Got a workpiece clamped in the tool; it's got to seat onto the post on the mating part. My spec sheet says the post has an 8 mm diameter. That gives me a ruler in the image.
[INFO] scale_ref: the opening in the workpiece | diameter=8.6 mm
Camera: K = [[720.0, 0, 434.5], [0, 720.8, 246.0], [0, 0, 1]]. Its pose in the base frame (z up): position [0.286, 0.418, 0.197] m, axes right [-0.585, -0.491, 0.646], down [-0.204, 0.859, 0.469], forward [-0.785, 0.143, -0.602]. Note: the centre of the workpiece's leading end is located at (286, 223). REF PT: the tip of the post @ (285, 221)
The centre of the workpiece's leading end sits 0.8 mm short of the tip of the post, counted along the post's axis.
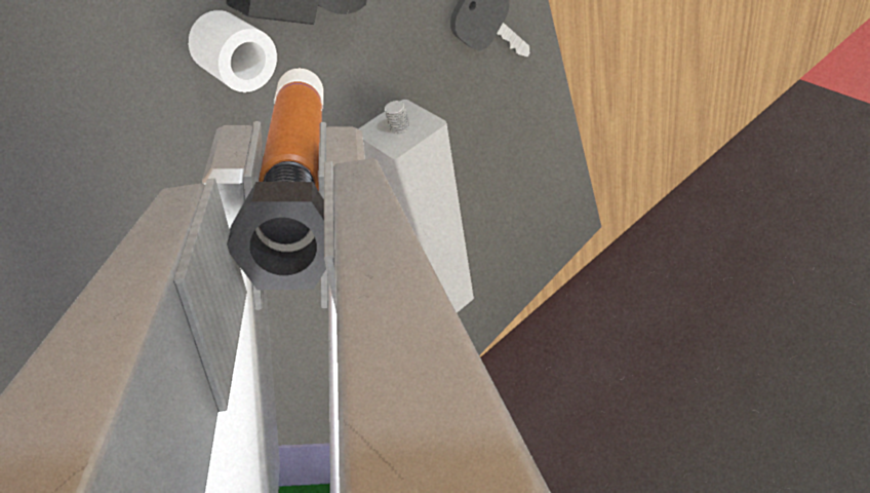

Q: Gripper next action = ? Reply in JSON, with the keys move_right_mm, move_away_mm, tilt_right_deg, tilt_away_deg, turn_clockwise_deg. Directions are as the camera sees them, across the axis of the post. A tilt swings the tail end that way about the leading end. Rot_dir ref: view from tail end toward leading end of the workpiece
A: {"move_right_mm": -0.2, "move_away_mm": 0.0, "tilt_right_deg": 0, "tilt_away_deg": 0, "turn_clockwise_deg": 0}
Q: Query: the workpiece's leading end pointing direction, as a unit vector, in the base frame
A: [-0.52, -0.22, -0.83]
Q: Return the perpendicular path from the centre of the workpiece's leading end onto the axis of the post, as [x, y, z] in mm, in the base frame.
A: [0.2, 0.1, -0.1]
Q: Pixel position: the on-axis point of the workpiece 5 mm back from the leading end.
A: (284, 240)
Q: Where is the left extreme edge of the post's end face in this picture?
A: (256, 217)
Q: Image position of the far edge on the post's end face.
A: (282, 245)
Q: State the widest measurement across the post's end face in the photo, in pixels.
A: 56 px
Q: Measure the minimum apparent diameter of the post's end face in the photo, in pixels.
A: 49 px
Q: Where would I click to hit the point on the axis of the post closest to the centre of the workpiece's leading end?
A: (284, 223)
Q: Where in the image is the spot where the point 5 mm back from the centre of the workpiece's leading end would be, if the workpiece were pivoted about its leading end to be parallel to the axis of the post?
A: (284, 240)
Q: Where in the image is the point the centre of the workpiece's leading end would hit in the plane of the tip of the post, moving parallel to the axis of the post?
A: (286, 221)
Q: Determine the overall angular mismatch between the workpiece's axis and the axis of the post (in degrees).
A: 0 deg
